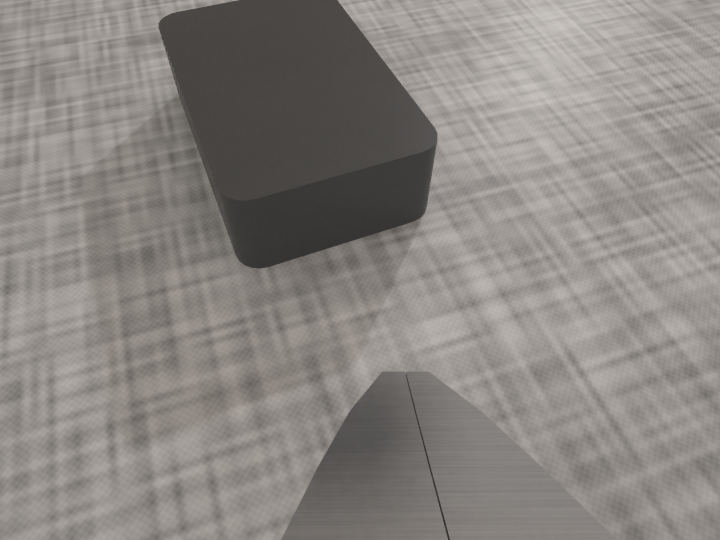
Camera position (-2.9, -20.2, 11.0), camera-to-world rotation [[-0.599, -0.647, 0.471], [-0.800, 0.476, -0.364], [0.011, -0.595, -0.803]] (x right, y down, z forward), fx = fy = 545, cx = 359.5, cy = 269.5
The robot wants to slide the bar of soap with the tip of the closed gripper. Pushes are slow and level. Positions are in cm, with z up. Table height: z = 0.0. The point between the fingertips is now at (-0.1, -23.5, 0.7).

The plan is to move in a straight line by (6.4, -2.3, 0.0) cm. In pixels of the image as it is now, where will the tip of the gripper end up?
(317, 176)

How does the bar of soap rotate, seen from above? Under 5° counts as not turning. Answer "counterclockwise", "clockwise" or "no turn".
no turn
